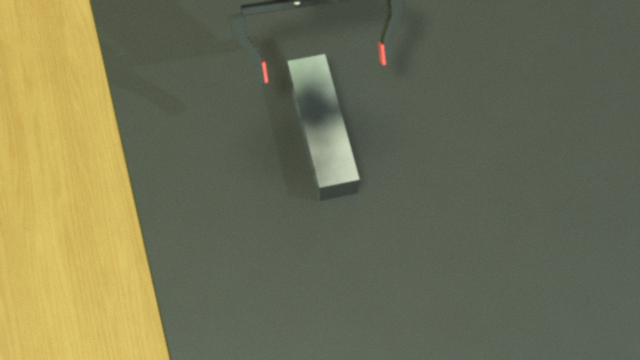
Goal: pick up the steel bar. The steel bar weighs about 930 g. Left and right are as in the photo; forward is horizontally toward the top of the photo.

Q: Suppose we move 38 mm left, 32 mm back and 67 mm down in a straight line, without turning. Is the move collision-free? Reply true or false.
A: false
